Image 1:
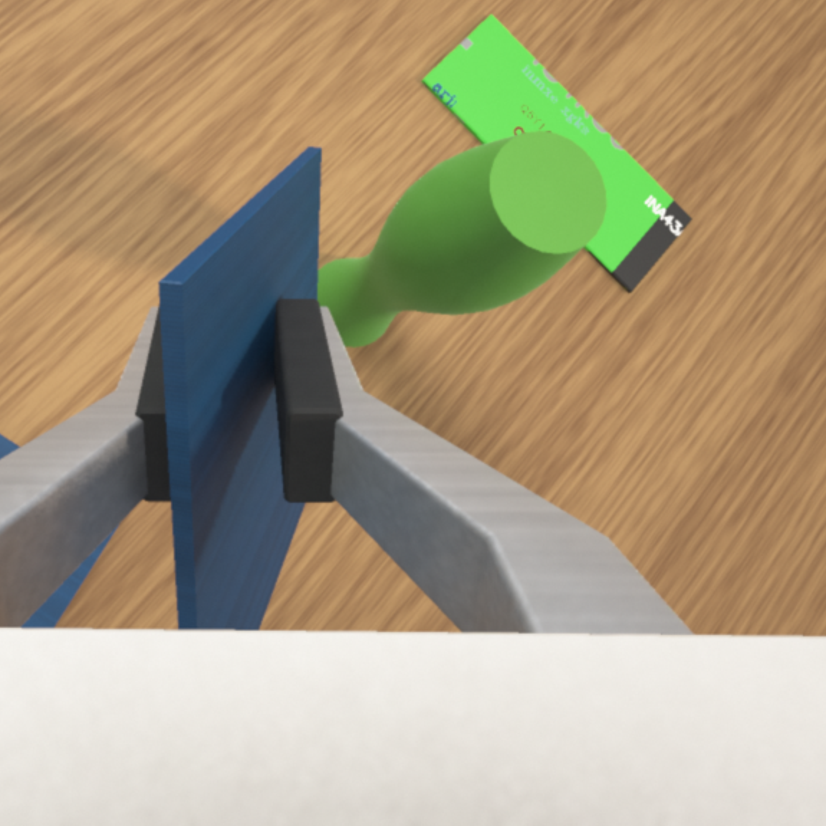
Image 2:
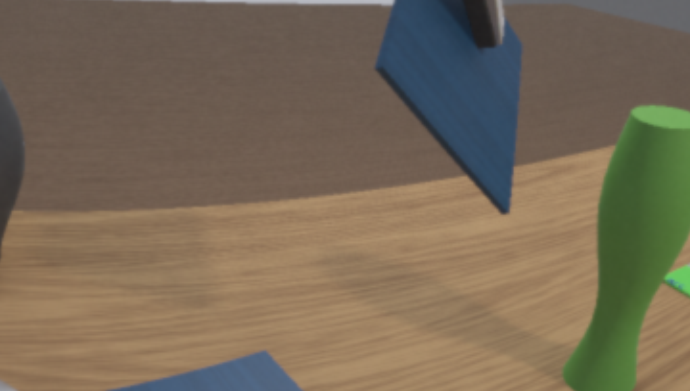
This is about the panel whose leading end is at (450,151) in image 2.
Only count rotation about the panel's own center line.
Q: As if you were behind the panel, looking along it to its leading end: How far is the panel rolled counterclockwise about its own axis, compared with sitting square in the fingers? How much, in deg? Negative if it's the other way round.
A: -17.1
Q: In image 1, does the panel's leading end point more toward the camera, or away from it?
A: Away
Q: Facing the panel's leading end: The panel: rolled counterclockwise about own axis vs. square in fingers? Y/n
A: Yes
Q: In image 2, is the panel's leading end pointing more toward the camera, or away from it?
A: Toward
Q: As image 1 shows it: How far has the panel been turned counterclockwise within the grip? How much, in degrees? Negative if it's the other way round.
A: -17.1
